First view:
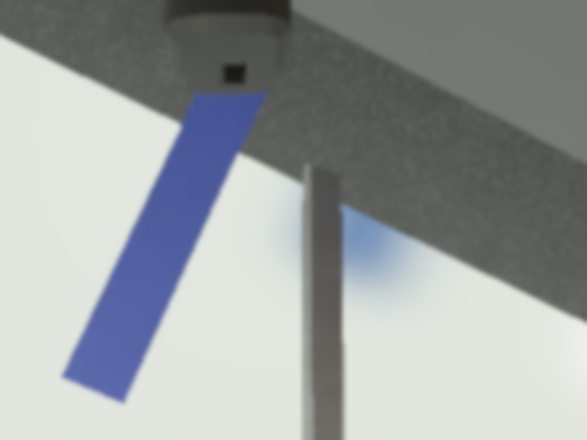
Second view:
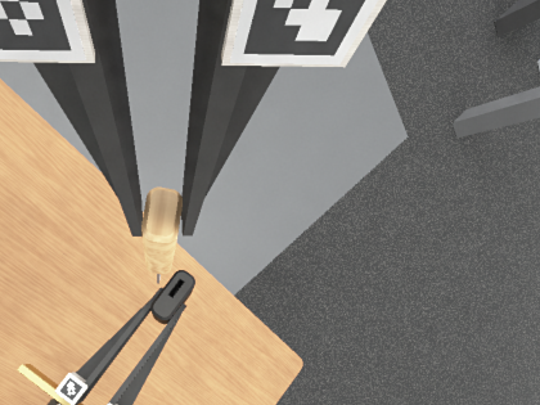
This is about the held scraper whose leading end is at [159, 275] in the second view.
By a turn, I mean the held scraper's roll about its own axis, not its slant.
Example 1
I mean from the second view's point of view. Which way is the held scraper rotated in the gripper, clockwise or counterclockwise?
Clockwise
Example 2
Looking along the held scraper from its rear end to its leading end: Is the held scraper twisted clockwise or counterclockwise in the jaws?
Clockwise
